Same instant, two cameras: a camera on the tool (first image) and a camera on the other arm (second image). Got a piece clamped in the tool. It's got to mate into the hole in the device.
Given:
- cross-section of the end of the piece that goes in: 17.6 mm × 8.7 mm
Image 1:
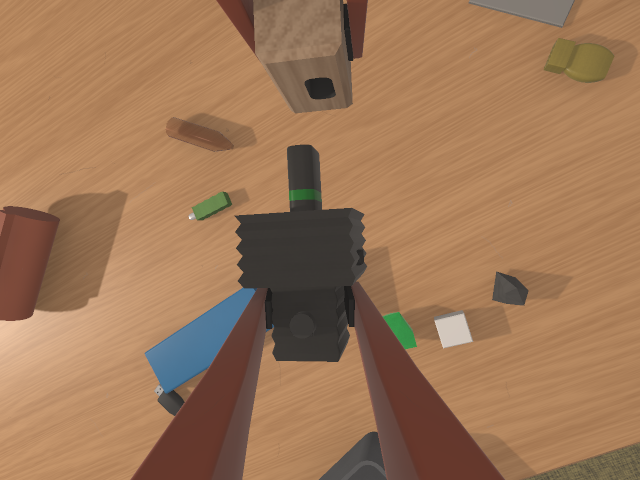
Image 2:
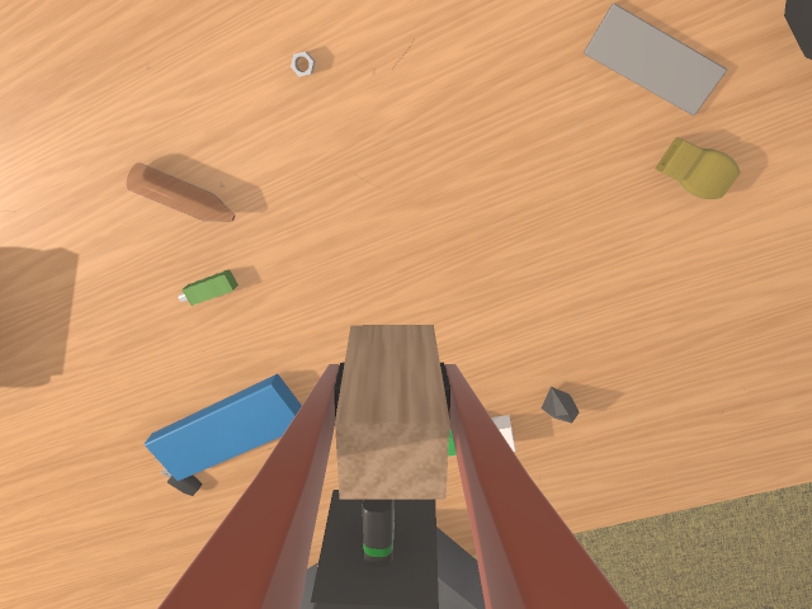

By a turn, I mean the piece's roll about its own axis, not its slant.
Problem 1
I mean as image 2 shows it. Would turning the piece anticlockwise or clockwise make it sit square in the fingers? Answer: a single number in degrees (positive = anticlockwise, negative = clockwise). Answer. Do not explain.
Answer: 12.8

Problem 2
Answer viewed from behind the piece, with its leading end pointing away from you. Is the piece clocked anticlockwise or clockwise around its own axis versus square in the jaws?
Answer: Anticlockwise

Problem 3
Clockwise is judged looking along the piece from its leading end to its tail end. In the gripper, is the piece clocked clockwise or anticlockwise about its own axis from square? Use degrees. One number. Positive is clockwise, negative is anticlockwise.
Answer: 12.8

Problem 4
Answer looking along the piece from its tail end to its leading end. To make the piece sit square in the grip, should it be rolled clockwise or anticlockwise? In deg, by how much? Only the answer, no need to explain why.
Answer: 12.8° clockwise

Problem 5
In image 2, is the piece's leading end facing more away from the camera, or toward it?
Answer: Toward
